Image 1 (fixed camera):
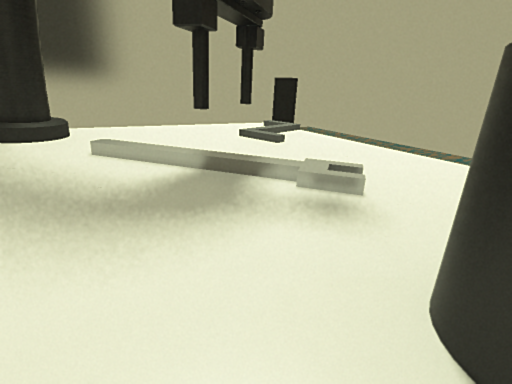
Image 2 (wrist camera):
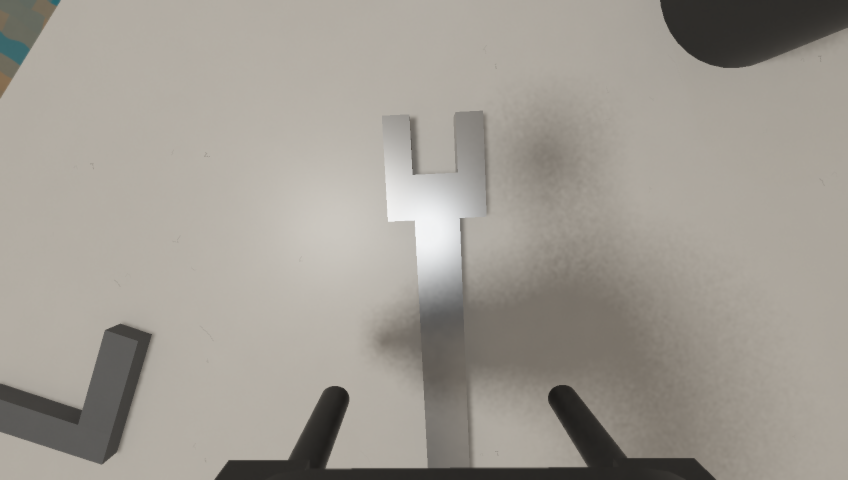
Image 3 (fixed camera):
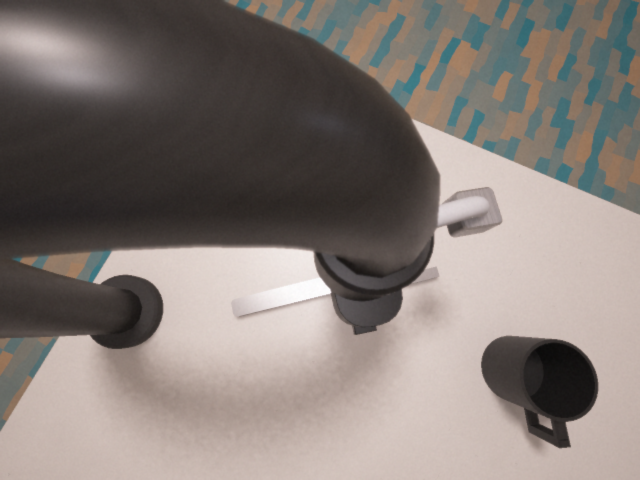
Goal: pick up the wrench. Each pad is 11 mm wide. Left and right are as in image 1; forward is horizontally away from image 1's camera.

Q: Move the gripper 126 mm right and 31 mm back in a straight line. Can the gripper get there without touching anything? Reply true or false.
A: true
